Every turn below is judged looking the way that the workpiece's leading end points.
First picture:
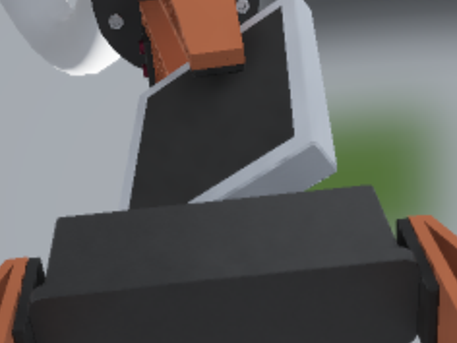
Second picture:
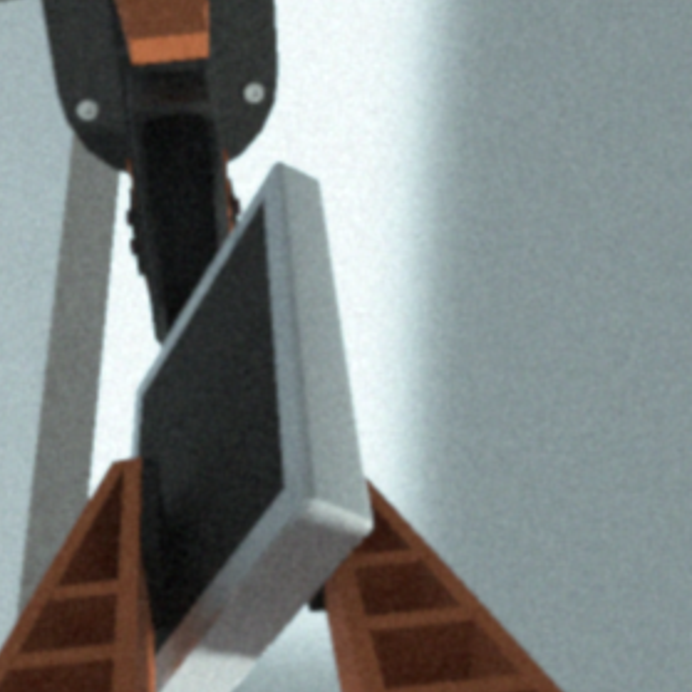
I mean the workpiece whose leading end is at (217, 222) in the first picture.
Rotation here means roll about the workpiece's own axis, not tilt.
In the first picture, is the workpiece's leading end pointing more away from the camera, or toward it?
Toward

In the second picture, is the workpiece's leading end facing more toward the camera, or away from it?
Away

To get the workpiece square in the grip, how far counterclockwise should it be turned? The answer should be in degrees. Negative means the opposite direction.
32

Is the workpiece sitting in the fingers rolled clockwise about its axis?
Yes
